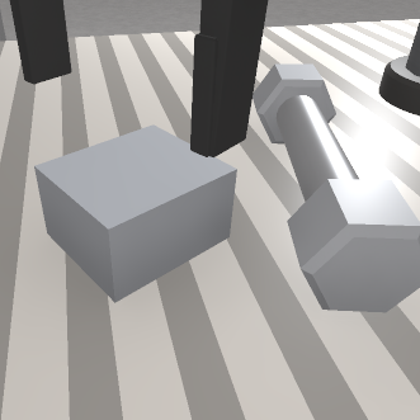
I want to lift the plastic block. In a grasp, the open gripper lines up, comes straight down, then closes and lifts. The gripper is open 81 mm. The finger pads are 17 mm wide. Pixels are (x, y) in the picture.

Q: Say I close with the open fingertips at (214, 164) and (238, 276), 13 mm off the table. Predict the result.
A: It slips out as the fingers close.
